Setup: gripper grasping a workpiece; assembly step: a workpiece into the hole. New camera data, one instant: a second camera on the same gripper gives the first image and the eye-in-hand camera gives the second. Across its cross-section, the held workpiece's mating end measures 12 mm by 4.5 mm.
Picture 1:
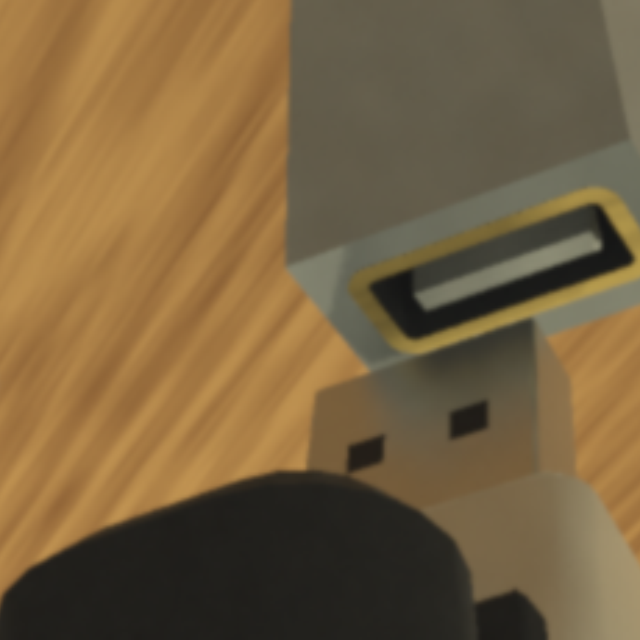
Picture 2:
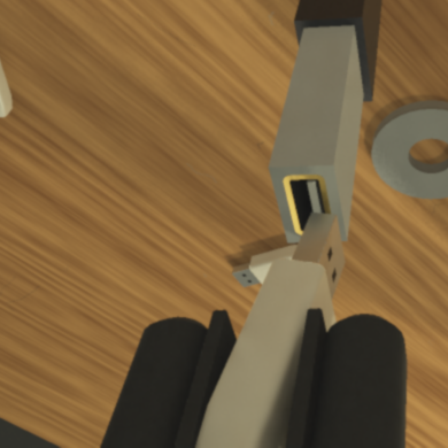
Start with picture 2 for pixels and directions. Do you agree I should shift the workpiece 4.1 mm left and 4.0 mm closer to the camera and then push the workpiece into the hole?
No. Tilt the workpiece's tail end 10° right and 3° closer to the camera, pivoting on its tip. Then make that move, and guide it straight in.

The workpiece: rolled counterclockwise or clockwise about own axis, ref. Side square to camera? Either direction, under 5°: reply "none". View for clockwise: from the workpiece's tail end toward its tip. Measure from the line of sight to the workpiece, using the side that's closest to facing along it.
counterclockwise
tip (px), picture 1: (441, 384)
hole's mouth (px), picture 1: (500, 273)
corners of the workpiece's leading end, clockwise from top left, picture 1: (313, 388), (533, 312), (573, 379), (354, 451)
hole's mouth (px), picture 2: (309, 205)
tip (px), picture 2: (329, 237)
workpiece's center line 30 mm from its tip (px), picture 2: (266, 399)
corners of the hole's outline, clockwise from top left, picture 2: (288, 179), (318, 178), (328, 230), (300, 231)
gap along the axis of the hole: 2.7 mm
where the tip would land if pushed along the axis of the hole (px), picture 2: (330, 225)
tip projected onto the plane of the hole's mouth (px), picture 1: (438, 339)

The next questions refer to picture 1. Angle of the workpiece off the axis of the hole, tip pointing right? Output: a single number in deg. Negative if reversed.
4

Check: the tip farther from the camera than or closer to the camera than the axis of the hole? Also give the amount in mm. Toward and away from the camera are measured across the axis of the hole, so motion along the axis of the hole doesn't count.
farther, 4.6 mm
